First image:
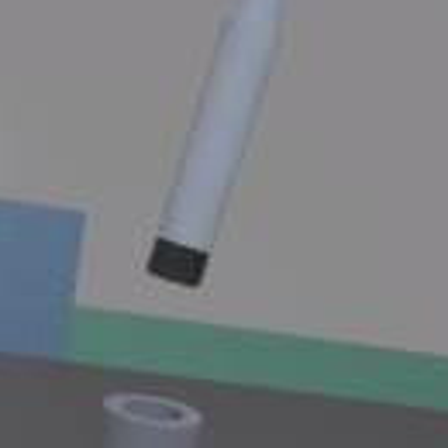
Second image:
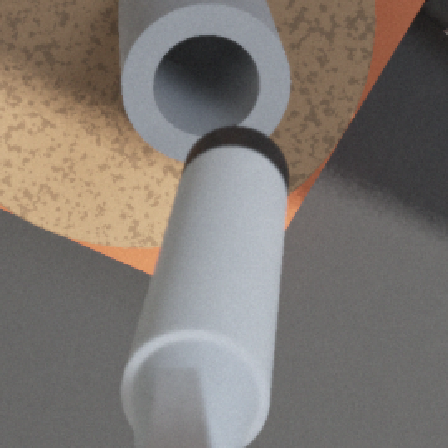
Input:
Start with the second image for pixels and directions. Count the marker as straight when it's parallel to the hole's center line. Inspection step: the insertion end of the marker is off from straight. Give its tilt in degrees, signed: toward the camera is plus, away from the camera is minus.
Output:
-5°

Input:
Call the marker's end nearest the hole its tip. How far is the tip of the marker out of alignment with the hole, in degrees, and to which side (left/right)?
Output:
8 degrees, right

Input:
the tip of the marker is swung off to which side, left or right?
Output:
right

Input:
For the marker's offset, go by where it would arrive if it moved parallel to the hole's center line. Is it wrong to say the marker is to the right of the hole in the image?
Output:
No

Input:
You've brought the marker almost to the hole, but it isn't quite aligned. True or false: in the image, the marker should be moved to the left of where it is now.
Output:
True

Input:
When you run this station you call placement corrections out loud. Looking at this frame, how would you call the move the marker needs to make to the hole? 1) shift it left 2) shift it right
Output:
1
